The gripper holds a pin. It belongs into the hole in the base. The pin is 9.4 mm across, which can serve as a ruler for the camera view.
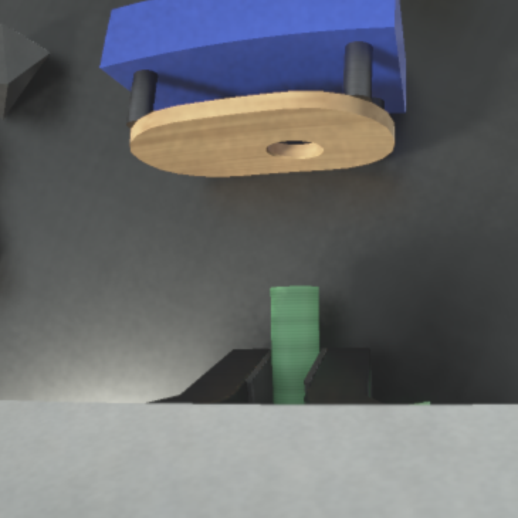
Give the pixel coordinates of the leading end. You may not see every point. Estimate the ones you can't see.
[294, 287]
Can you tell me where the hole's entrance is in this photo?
[294, 150]
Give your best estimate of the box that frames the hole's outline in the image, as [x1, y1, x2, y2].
[268, 141, 321, 158]
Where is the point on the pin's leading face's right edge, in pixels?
[318, 287]
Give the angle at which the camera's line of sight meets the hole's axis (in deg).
71
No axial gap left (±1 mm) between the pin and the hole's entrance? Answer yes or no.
No
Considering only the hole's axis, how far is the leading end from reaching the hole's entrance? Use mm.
28.1 mm
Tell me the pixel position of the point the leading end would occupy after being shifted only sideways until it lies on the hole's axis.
[291, 287]
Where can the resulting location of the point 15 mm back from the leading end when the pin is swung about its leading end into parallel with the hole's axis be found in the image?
[294, 364]
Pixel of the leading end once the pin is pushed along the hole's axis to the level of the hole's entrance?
[297, 149]
